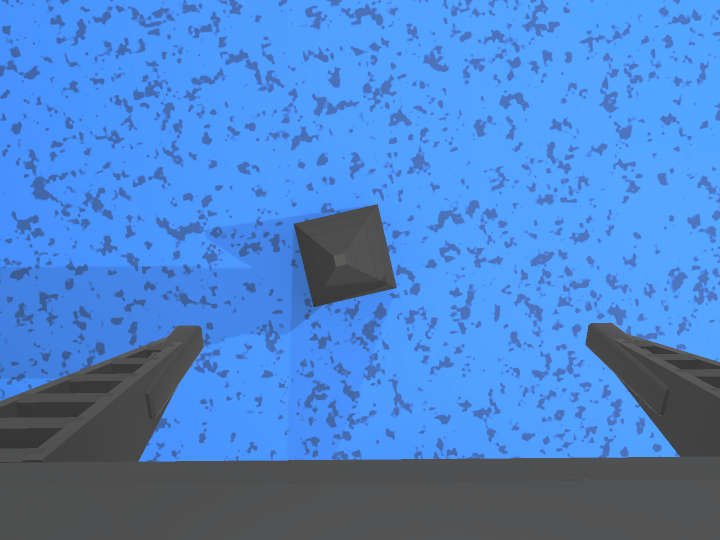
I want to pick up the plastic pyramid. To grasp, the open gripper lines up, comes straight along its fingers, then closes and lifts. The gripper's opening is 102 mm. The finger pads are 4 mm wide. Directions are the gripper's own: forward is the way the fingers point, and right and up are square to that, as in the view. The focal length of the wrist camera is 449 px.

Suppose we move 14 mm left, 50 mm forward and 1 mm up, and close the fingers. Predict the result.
It's held firmly, and lifts cleanly.

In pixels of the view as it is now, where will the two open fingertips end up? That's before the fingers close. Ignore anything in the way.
(209, 274) and (483, 272)
